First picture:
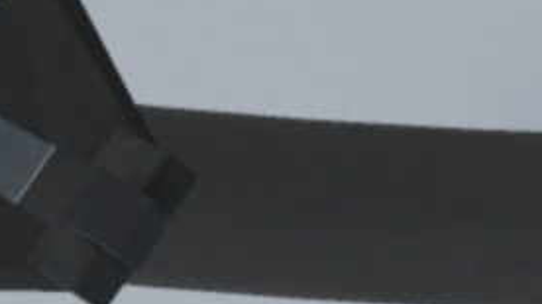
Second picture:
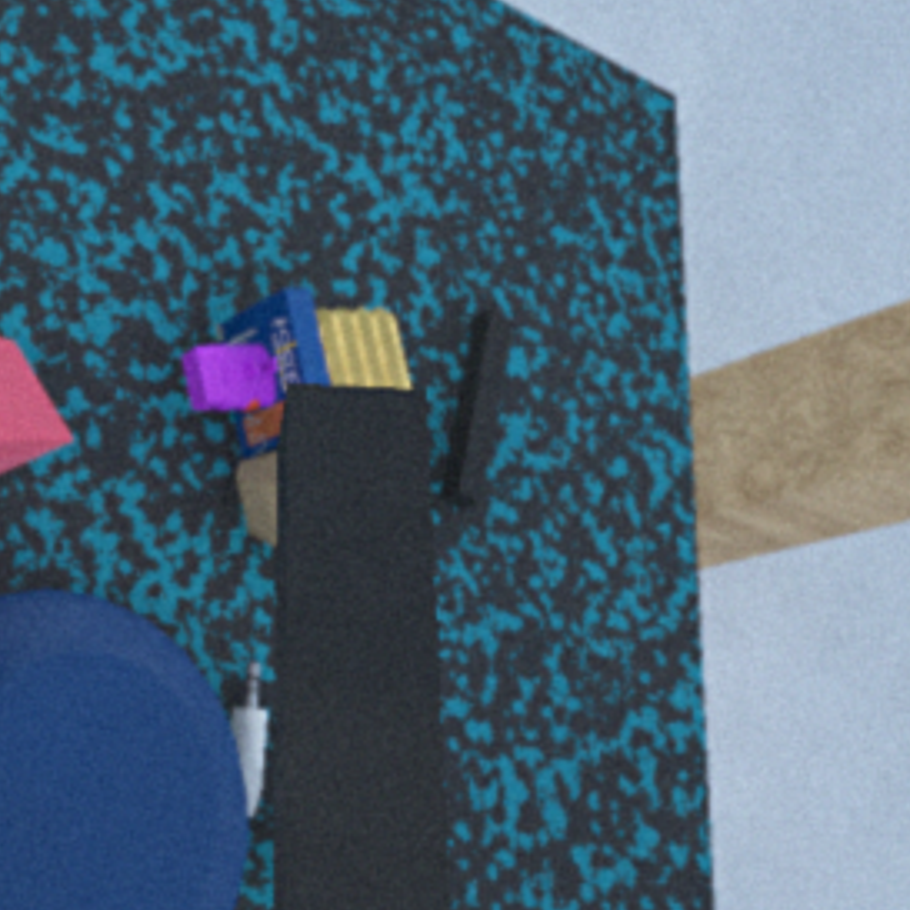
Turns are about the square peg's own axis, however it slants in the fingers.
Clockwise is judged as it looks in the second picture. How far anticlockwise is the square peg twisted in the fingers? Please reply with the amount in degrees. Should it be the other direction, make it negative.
-1

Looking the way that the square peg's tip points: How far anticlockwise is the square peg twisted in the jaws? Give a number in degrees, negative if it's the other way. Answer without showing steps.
-1

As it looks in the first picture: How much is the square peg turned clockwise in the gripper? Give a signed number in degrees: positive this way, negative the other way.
-1
